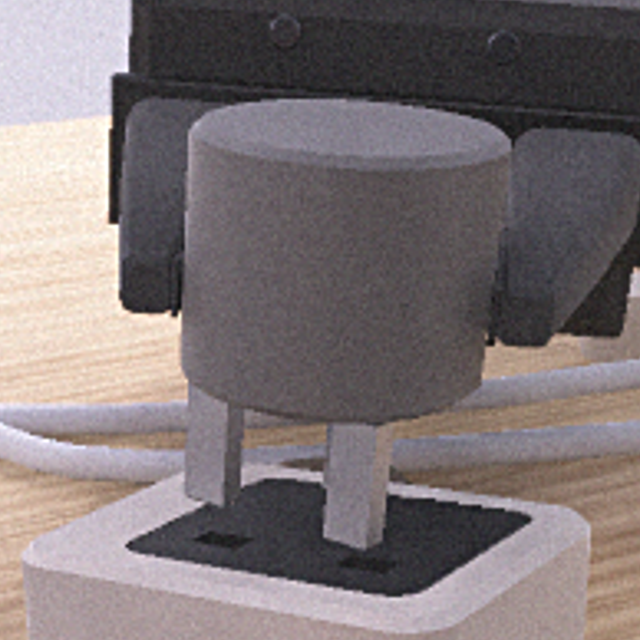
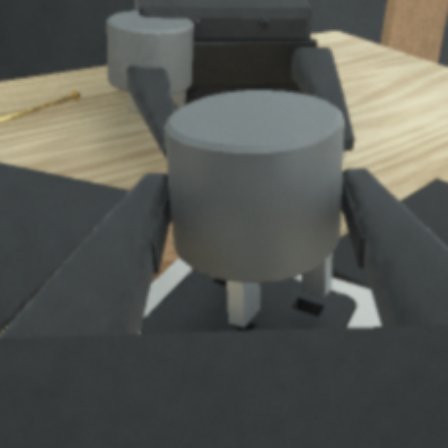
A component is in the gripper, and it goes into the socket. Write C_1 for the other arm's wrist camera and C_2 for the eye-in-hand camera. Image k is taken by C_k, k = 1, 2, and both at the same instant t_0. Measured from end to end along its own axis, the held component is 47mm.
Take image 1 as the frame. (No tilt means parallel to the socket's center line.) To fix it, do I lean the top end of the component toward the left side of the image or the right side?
Left side
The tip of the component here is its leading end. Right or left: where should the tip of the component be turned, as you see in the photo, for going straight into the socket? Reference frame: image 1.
right
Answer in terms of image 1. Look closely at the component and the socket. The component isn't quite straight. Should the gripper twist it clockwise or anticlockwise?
anticlockwise
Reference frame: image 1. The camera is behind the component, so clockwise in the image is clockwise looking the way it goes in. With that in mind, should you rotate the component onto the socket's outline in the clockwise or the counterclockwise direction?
Rotate it in the counterclockwise direction.
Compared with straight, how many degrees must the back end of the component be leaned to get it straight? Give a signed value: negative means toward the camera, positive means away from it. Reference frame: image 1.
+3°
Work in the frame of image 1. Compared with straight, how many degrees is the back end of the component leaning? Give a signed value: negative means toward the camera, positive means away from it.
-3°
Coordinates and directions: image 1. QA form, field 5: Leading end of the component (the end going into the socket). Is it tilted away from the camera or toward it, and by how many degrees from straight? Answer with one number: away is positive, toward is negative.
3°
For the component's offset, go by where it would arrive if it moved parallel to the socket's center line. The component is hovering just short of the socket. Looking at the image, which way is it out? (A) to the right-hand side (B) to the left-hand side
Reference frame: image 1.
B
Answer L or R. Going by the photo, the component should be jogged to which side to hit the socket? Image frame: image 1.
R
